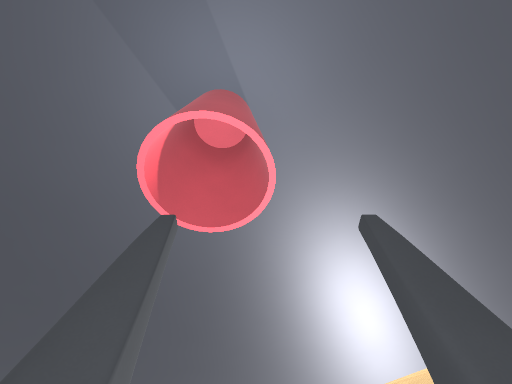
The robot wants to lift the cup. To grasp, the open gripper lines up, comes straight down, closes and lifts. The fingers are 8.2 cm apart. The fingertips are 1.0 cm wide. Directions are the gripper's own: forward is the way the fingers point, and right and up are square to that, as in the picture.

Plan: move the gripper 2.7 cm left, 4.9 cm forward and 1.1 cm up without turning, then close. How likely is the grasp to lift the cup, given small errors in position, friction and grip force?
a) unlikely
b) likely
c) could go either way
b

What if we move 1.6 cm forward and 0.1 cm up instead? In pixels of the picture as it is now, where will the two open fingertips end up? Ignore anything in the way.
[183, 200] and [349, 200]

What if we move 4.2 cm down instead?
[187, 285] and [342, 283]

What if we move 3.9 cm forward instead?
[191, 178] and [336, 178]

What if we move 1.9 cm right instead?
[220, 221] and [401, 221]
